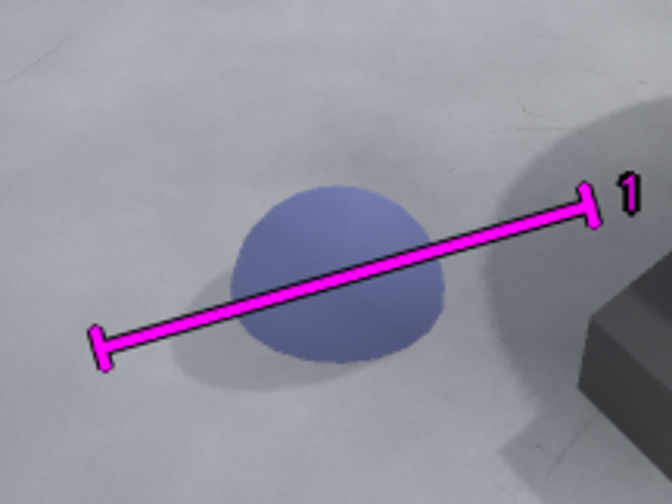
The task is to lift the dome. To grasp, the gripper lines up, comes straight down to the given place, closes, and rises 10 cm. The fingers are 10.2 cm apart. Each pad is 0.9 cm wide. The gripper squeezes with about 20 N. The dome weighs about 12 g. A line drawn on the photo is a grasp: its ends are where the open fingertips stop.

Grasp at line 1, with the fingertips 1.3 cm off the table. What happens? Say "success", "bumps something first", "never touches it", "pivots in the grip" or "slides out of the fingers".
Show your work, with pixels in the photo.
Open fingertips: (100, 348) and (589, 205)
Way in: clear.
The fingers overlap it by 0.7 cm from their tips.
They meet a corner or a slope.
That's too steep for friction to hold.
Answer: slides out of the fingers
